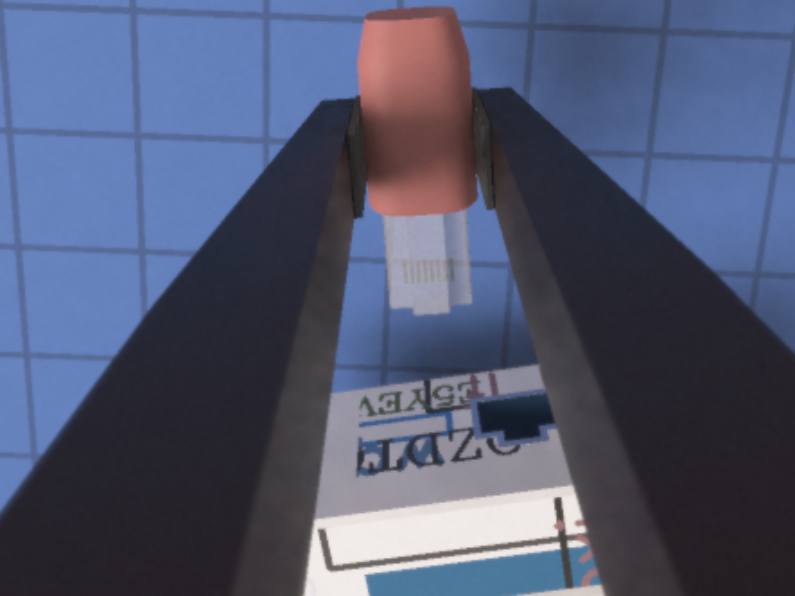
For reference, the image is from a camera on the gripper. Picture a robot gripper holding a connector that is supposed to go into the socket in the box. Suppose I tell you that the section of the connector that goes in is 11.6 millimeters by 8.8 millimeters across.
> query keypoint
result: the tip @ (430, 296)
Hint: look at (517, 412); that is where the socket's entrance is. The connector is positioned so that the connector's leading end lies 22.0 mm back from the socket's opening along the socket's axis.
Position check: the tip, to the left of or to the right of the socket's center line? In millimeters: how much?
left, 10.1 mm
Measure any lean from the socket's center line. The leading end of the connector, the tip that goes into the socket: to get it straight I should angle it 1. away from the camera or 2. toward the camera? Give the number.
1
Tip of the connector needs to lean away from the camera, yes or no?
Yes
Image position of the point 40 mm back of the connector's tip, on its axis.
(411, 25)
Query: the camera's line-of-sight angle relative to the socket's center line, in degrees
51°
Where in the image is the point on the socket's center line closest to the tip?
(498, 284)
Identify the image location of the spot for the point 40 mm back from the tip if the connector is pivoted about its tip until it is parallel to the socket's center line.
(385, 33)
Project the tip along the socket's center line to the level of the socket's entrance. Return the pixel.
(452, 423)
